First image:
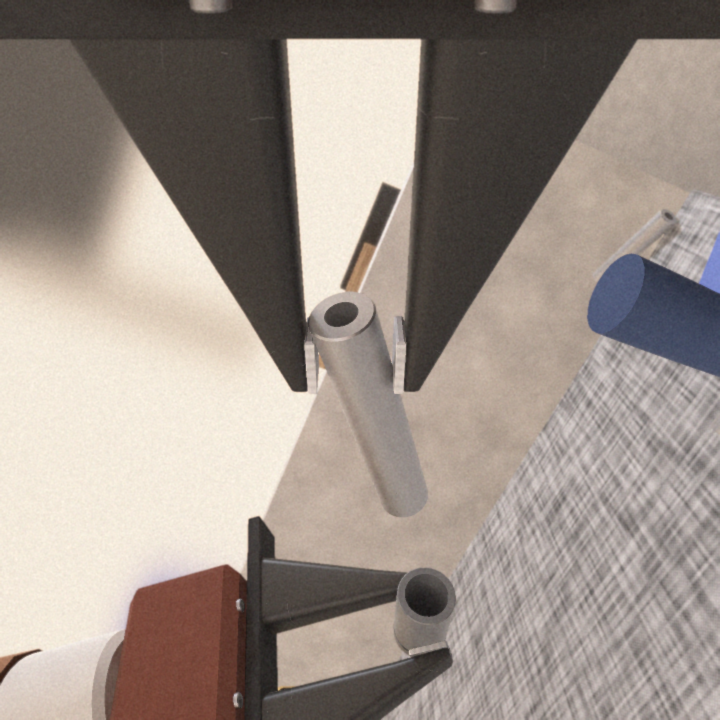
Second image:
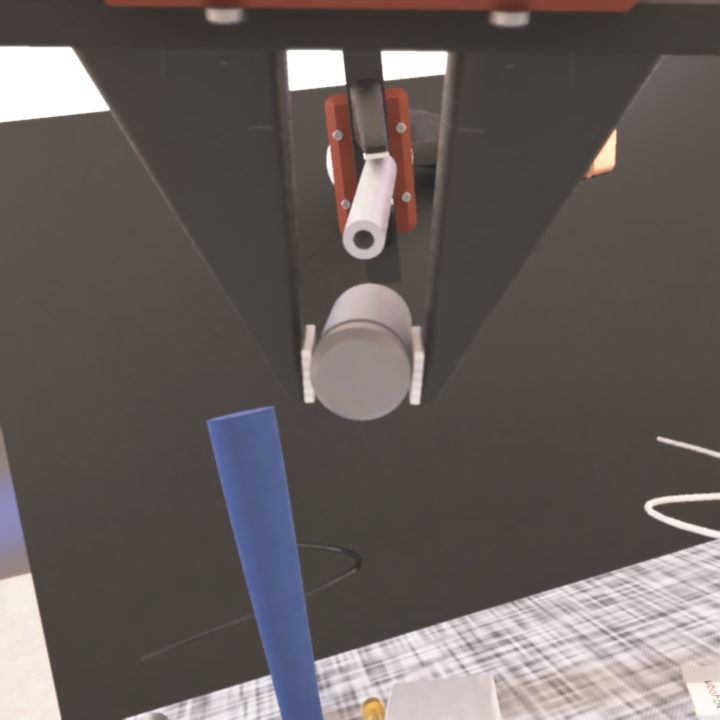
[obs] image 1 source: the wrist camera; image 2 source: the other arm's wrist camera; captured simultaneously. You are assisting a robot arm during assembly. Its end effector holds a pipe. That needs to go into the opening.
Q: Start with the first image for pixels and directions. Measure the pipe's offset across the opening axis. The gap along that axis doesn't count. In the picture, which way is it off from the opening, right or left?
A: left
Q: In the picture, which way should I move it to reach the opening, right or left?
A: right
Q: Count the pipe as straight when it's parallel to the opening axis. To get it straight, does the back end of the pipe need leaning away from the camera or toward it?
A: Away from the camera
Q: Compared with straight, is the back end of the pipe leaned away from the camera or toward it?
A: Toward the camera
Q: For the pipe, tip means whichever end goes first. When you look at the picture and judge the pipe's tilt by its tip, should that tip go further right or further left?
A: The tip should go further left.
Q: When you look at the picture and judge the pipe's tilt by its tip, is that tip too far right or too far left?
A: The tip is too far right.
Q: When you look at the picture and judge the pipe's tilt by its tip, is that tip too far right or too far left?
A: The tip is too far right.
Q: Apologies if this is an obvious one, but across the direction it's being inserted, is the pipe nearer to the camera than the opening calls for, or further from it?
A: further
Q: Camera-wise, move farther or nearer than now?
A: Nearer
